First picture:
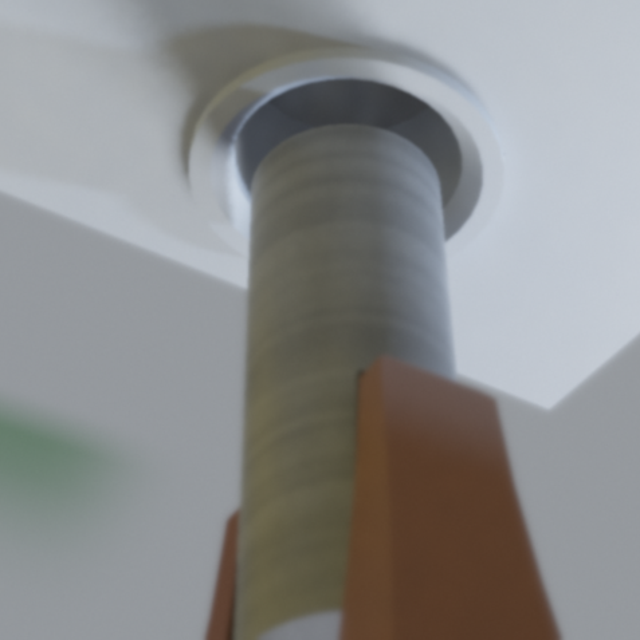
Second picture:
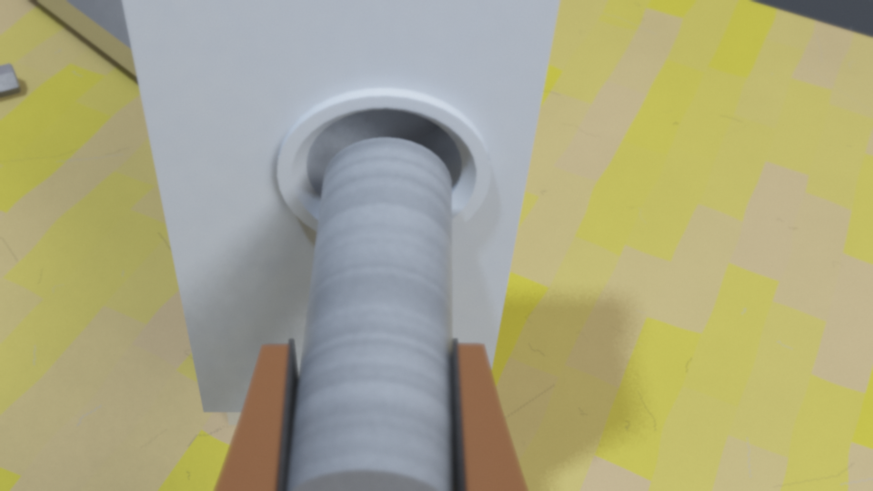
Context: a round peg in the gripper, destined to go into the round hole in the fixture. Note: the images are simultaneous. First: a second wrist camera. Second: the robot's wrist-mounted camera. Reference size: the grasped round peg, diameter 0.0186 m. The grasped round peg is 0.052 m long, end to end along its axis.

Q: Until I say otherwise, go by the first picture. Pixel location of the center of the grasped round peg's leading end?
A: (345, 196)

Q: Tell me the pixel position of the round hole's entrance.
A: (347, 180)

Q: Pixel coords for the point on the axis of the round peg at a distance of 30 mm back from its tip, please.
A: (352, 439)

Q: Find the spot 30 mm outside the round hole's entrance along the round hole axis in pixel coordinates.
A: (342, 425)

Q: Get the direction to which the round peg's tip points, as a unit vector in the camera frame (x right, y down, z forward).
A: [-0.07, -0.73, 0.68]

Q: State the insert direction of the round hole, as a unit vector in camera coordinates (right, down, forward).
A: [-0.03, -0.74, 0.67]

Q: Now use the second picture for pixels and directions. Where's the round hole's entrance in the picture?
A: (384, 178)

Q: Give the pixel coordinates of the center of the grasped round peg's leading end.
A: (387, 186)

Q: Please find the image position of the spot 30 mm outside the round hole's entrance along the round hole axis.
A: (383, 344)

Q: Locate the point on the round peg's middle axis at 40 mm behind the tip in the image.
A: (373, 421)

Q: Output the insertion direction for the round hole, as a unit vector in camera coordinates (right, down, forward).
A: [-0.03, -0.74, 0.67]

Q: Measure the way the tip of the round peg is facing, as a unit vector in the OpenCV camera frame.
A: [0.01, -0.73, 0.68]

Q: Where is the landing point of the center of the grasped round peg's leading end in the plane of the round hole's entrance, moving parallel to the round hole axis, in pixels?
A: (387, 177)

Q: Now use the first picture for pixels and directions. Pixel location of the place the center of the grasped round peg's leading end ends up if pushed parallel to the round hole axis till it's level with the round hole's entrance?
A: (346, 183)

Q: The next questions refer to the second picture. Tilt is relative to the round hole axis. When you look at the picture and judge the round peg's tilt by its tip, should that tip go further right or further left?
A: The tip should go further left.

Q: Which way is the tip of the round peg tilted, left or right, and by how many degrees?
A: Right, 2 degrees

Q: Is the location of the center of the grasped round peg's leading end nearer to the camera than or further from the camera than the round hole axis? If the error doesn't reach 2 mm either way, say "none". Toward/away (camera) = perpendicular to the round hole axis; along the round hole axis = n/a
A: none

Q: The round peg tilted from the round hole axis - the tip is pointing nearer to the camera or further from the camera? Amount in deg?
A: Further, 1°

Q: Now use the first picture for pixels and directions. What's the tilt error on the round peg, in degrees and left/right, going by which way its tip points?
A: 2° left

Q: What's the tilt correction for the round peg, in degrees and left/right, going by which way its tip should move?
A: 2° right
